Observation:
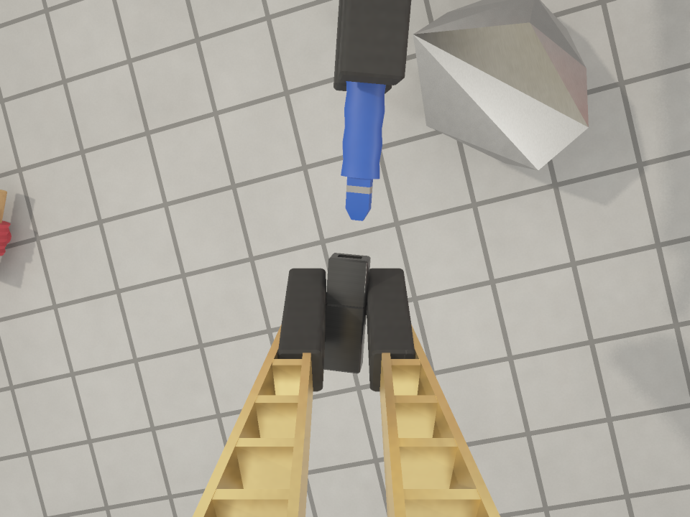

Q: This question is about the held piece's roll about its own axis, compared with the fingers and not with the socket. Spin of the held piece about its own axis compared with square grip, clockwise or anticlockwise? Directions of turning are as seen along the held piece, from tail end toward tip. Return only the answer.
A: Clockwise
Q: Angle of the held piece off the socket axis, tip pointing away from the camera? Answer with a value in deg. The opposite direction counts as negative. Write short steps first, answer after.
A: If it were straight, the held piece would be seen about 81° from end-on
It's seen about 78° from end-on
Its tail end leans 81 - 78 = 3° nearer to the camera, so its tip points further from the camera
So: +3
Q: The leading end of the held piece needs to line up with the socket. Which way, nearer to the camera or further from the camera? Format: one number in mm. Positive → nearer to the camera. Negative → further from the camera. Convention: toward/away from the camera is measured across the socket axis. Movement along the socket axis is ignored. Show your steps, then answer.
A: Tip at [357, 219], socket at [350, 256]
Gap along the axis ≈ 8.1 mm
Pushed straight in, it lands at [354, 257]
Its miss has a component of 0.5 px nearer to the camera
Scale that way ≈ 1.02 px/mm
Offset = 0.5 / 1.02 = 0.5 mm
So: -0.5
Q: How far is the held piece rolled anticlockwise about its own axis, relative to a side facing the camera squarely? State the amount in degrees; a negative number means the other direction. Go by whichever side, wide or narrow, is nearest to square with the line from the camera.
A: -14
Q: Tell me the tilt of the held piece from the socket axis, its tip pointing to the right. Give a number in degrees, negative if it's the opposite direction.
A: 0
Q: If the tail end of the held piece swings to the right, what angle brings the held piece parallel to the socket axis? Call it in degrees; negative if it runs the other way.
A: 0
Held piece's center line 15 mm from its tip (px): [362, 147]
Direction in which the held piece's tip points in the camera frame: [-0.06, 0.96, 0.27]
